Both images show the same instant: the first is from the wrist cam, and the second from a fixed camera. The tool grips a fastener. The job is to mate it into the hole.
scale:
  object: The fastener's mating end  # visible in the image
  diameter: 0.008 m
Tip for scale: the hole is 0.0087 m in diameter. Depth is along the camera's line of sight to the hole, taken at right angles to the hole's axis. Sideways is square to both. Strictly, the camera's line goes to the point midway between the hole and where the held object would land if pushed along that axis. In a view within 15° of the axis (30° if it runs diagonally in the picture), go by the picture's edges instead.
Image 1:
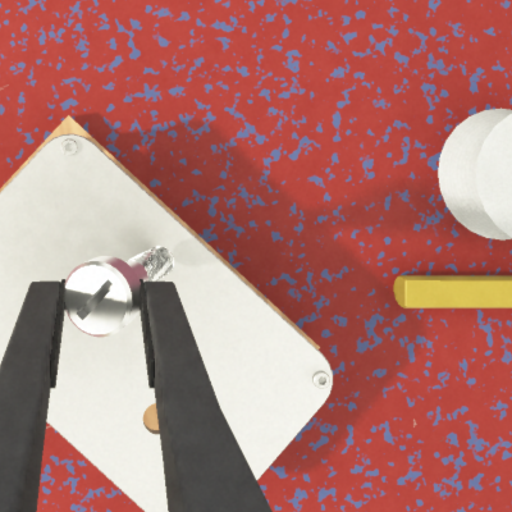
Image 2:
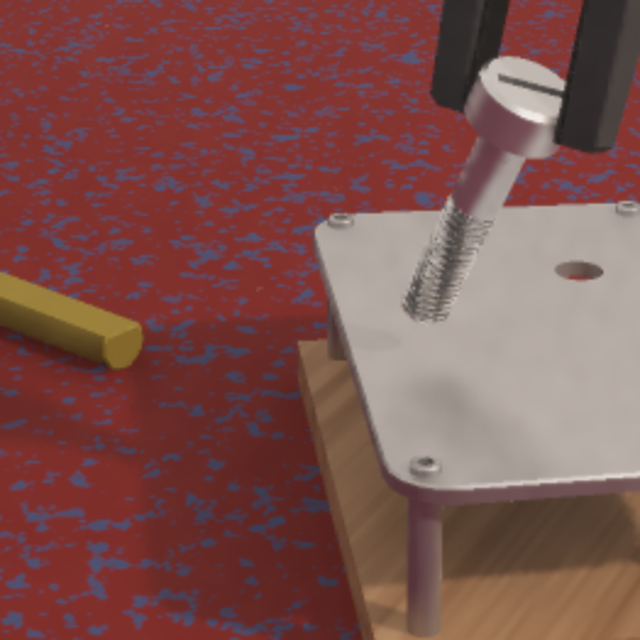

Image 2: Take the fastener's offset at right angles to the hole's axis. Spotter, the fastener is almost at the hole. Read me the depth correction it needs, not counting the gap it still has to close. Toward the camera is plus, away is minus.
-36 mm

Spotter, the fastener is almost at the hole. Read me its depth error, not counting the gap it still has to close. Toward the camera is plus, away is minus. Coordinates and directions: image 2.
+36 mm

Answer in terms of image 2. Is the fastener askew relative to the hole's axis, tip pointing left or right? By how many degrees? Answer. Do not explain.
Left, 21 degrees

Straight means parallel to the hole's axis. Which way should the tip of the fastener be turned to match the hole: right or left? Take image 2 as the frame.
Right

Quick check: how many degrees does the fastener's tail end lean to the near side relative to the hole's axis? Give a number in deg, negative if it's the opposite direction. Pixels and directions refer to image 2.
14

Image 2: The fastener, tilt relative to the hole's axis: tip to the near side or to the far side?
Far side
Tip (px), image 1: (160, 260)
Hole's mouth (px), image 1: (158, 418)
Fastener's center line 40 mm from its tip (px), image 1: (103, 295)
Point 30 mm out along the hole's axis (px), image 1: (176, 475)
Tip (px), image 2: (423, 309)
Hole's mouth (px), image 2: (578, 270)
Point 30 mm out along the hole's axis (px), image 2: (586, 105)
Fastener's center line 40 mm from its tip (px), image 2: (519, 109)
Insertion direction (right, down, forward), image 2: [-0.05, 0.91, 0.41]
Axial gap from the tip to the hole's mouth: 8 mm
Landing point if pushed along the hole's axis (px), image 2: (422, 354)
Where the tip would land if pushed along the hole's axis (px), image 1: (156, 256)

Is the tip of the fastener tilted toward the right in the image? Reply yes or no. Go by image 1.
yes

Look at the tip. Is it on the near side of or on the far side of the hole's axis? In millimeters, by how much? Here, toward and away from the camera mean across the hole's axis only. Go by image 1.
Near side, 41 mm
